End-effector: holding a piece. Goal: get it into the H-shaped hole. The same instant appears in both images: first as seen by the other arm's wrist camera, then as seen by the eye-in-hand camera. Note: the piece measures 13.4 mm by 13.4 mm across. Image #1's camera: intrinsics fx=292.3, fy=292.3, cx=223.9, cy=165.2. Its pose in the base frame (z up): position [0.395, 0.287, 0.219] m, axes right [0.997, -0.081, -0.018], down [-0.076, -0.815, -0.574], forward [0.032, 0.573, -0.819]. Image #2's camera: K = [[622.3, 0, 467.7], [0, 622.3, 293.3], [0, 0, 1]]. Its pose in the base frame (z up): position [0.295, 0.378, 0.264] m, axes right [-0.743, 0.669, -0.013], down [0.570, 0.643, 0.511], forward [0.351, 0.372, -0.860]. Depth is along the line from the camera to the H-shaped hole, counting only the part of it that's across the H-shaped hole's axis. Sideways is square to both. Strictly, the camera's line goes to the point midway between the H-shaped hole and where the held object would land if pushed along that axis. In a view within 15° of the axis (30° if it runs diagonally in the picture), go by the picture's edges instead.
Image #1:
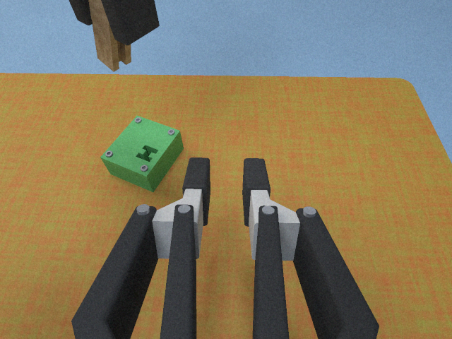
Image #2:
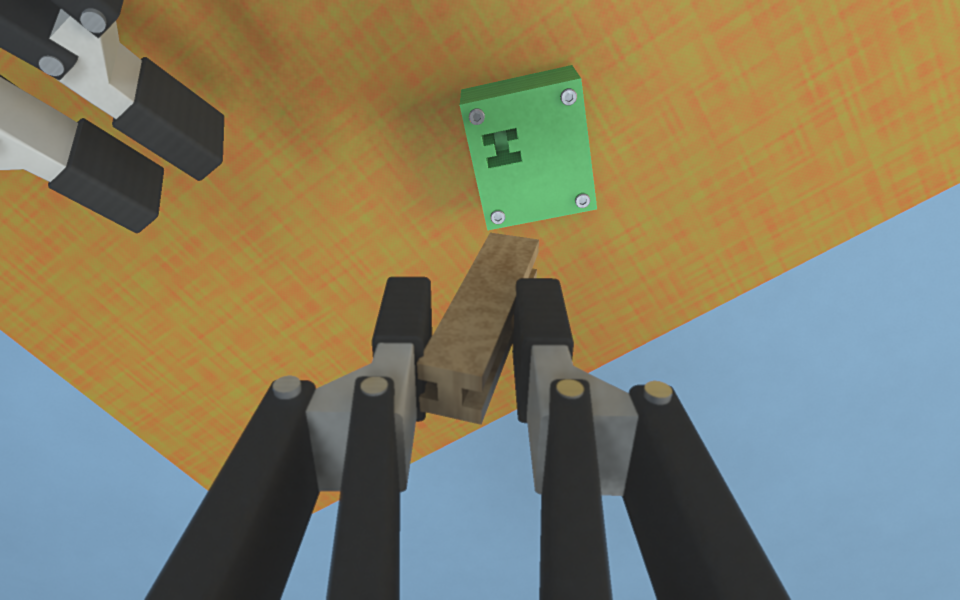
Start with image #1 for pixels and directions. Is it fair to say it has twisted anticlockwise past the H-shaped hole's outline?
No
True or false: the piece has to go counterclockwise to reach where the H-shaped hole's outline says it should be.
True.
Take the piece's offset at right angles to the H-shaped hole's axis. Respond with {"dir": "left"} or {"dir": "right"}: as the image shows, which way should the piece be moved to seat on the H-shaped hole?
{"dir": "left"}
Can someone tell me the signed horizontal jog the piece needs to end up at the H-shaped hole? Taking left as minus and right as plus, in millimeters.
-2 mm
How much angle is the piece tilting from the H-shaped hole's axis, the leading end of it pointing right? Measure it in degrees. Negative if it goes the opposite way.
-11
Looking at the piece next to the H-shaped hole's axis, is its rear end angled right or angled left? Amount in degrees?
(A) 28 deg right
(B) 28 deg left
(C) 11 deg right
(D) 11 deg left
C
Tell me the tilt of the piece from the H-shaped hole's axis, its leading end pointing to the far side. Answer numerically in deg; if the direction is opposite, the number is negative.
12
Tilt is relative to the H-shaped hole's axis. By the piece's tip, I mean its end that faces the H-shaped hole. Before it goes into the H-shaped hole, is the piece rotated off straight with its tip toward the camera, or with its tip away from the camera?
It's rotated with its tip away from the camera.
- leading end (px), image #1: (114, 60)
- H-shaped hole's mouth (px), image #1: (147, 153)
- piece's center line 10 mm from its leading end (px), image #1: (113, 46)
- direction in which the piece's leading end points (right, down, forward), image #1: [-0.25, 0.46, 0.85]
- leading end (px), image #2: (513, 257)
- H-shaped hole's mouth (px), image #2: (501, 148)
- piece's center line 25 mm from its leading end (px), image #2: (488, 310)
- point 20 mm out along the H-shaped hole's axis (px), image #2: (503, 165)
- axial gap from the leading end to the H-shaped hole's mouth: 8.8 cm
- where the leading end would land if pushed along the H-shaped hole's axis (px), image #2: (502, 153)
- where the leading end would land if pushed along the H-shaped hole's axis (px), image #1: (148, 151)
